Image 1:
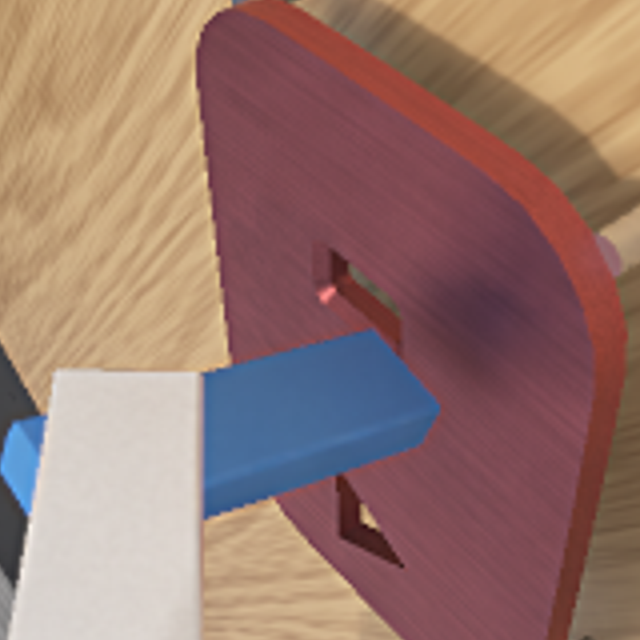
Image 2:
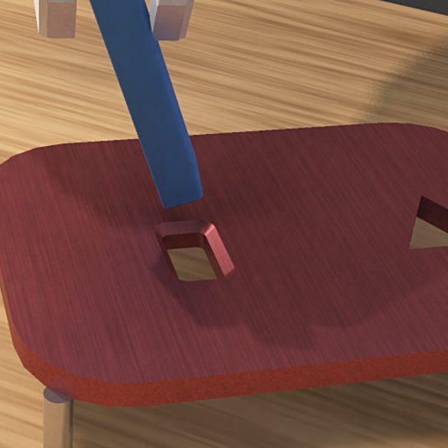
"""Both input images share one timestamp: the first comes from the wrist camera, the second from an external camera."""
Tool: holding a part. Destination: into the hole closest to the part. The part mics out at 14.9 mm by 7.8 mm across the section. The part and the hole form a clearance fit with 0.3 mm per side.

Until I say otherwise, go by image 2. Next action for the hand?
Tilt the part's back end 19 deg right and 6 deg to the far side, pivoting on its tip. Roll it 9 deg counterclockwise, as seen from its back end. Shift the part 3 mm right and 14 mm to the near side. Then push it straight in.
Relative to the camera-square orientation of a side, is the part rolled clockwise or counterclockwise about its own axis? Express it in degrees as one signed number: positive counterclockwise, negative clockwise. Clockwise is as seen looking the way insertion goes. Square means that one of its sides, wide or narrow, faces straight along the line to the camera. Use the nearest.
-5
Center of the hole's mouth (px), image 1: [356, 300]
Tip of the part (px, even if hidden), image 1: [399, 385]
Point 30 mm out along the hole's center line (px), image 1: [166, 409]
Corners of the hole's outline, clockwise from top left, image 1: [318, 246], [394, 309], [393, 355], [321, 292]
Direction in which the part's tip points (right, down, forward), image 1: [0.78, -0.21, 0.60]
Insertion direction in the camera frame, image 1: [0.81, -0.47, 0.36]
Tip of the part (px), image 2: [180, 184]
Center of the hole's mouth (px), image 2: [193, 249]
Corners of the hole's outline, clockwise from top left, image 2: [161, 227], [204, 224], [227, 271], [181, 275]
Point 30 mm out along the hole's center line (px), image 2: [207, 101]
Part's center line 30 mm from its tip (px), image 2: [134, 49]
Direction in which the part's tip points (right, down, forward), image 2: [0.28, 0.70, 0.65]
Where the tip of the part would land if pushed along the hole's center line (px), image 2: [179, 206]
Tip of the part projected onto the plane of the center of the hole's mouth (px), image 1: [428, 367]
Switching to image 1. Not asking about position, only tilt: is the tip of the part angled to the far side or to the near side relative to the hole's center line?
Far side
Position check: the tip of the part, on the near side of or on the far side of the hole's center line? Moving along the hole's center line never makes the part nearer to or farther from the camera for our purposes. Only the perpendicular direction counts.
Near side
